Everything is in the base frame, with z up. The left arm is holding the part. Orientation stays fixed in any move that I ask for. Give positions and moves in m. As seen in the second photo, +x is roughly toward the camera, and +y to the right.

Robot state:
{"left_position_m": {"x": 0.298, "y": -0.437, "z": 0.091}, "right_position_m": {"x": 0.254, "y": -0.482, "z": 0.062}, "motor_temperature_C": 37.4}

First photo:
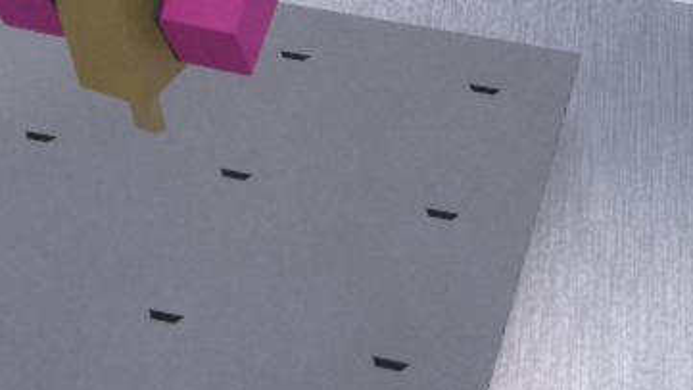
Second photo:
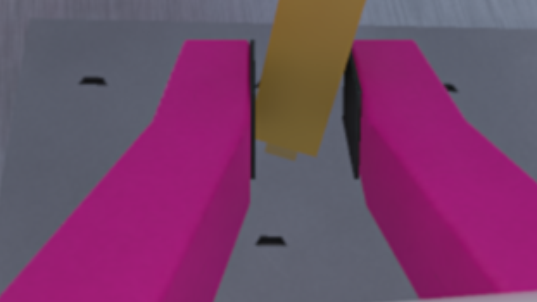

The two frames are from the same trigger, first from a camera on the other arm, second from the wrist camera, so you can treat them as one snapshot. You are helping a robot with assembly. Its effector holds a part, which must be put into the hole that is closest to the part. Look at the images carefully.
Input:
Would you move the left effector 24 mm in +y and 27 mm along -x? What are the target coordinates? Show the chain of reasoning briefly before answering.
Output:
Now at {"x": 0.298, "y": -0.437, "z": 0.091}
Move by {"x": -0.027, "y": 0.024, "z": 0.000}
x: 0.298 - 0.027 = 0.271
y: -0.437 + 0.024 = -0.413
z: 0.091 + 0.000 = 0.091
Answer: {"x": 0.271, "y": -0.413, "z": 0.091}
